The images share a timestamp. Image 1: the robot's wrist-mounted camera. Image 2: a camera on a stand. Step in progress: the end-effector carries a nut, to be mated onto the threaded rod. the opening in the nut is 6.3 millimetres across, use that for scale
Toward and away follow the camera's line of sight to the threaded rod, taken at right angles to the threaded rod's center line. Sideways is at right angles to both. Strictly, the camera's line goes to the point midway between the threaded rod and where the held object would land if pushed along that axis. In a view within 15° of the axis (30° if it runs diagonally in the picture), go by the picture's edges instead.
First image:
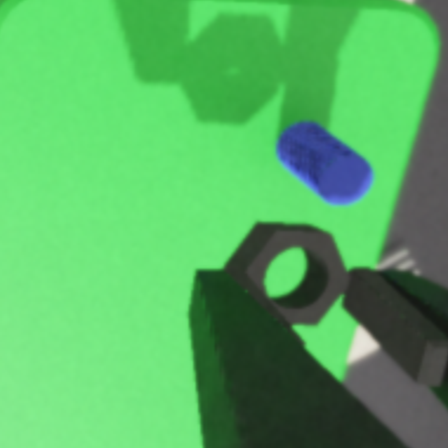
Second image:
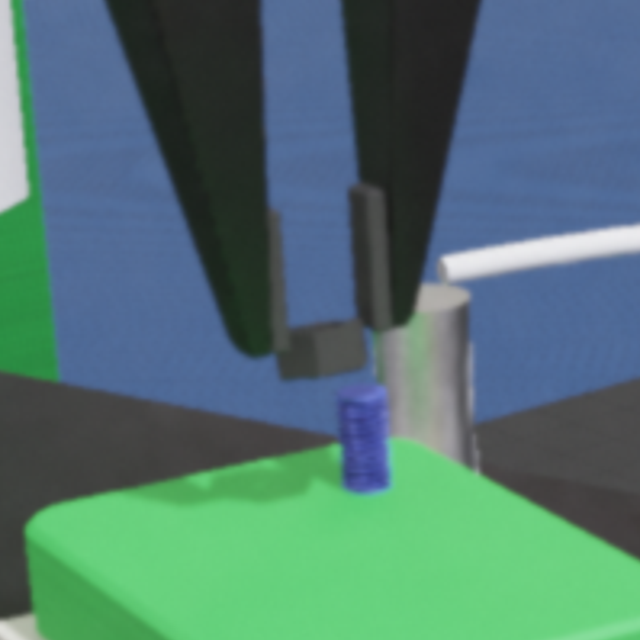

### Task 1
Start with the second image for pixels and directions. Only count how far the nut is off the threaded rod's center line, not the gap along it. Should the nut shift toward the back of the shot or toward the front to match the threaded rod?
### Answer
Toward the back
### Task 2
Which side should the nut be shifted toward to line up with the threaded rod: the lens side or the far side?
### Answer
the far side
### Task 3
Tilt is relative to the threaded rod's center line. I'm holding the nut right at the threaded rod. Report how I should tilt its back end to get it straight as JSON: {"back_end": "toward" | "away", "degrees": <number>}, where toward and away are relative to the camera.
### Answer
{"back_end": "toward", "degrees": 10}
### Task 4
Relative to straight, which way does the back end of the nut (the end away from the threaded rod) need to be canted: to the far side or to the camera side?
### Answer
Camera side
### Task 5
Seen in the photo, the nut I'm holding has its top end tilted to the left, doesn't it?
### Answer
Yes
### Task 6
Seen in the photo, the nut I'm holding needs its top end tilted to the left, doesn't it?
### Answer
No
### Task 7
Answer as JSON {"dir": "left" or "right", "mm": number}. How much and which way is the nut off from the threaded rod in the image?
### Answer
{"dir": "left", "mm": 4}
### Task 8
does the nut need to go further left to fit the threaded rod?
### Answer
no
